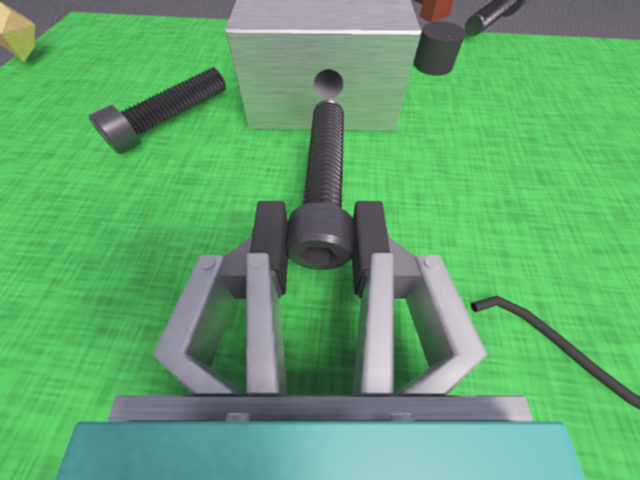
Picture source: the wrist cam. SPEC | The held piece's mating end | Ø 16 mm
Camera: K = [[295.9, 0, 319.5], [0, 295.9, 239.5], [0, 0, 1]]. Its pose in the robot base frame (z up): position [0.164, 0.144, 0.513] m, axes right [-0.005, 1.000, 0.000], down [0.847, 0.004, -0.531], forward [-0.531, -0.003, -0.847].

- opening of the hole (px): (328, 84)
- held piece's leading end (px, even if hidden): (328, 113)
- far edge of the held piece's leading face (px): (328, 126)
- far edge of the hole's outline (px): (328, 98)
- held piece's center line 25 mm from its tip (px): (326, 147)
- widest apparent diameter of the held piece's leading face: 29 px
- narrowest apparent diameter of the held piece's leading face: 26 px
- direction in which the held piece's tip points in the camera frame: [0.06, -0.85, 0.53]
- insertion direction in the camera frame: [0.02, -0.85, 0.53]
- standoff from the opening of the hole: 27.4 mm
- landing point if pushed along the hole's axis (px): (328, 82)
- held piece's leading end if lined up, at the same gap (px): (328, 115)

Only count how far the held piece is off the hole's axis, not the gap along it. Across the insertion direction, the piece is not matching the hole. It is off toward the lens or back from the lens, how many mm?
Toward the lens, 1.1 mm.

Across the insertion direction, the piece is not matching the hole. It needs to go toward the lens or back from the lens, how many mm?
Back from the lens, 1.1 mm.

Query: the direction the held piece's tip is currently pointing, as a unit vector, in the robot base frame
[-1.00, 0.05, 0.00]

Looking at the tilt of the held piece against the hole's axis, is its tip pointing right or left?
right

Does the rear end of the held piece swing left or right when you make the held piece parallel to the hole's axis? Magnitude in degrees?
2° right

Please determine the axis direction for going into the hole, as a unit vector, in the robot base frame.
[-1.00, 0.01, 0.00]

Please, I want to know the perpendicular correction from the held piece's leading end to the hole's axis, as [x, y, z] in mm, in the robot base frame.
[0.0, -0.2, -1.1]
